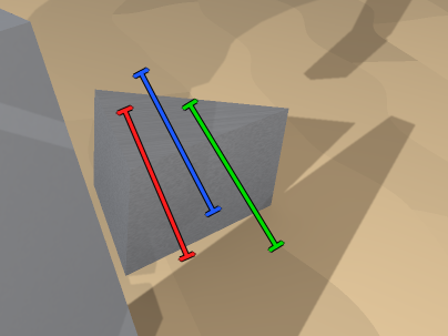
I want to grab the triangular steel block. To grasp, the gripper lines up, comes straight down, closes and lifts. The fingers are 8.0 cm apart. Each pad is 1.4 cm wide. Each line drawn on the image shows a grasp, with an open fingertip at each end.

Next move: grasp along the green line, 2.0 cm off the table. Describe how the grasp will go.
It's held firmly, and lifts cleanly.
